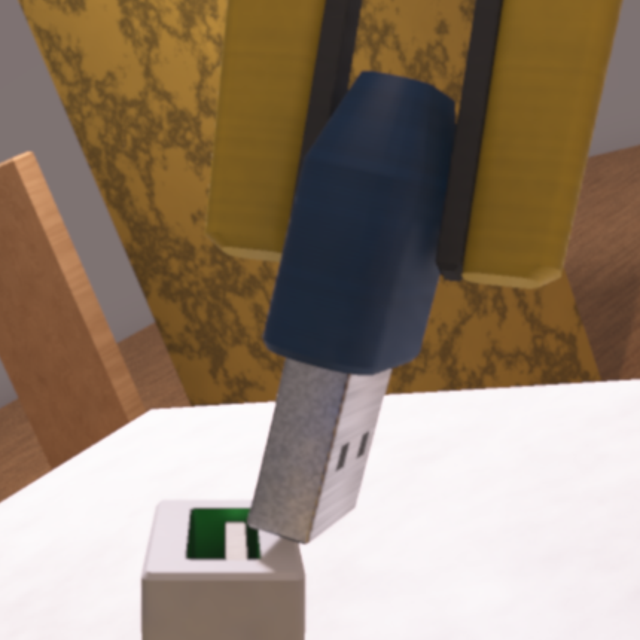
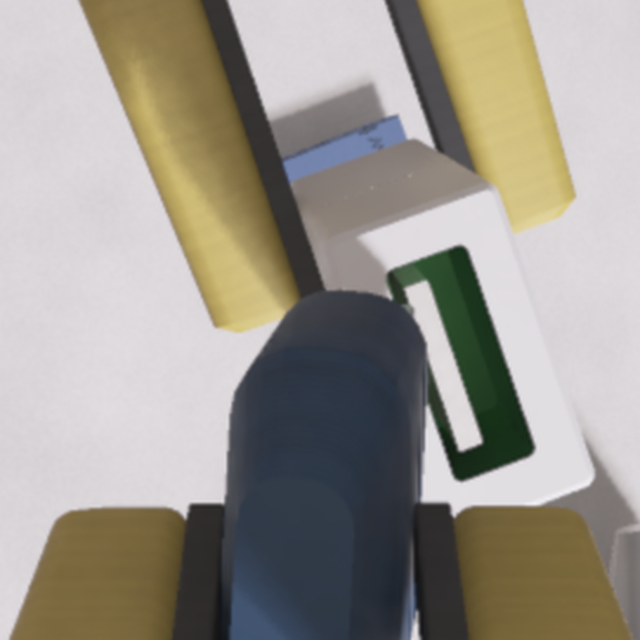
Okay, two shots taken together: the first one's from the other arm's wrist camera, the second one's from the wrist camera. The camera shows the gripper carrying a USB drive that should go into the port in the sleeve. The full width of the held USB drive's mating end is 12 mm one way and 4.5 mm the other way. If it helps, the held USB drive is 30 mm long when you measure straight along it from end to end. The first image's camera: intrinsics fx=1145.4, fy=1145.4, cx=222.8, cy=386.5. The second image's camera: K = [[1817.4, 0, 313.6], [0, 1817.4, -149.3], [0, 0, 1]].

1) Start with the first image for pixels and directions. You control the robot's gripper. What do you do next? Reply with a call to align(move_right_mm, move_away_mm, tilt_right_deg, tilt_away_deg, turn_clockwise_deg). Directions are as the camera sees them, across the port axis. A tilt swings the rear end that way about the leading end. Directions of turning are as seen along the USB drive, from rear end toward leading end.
align(-5.6, -0.7, -13, 1, -22)
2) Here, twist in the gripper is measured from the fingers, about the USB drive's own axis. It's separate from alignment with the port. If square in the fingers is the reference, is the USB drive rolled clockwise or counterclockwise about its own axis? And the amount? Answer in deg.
clockwise, 3°
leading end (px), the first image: (303, 517)
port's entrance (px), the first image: (223, 531)
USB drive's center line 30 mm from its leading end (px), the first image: (409, 88)
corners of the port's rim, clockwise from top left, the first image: (190, 507), (256, 507), (261, 560), (184, 560)
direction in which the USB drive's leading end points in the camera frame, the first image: [-0.22, 0.96, 0.19]
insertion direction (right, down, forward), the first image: [0.00, 0.99, 0.17]
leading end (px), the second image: (370, 410)
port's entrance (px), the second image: (460, 362)
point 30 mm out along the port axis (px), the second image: (582, 518)
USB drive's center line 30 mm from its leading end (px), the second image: (290, 620)
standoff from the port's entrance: 0.9 mm
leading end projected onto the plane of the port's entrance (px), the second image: (368, 406)
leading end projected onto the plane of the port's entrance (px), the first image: (303, 529)
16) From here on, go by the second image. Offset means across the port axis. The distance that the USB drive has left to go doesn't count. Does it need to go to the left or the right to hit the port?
right
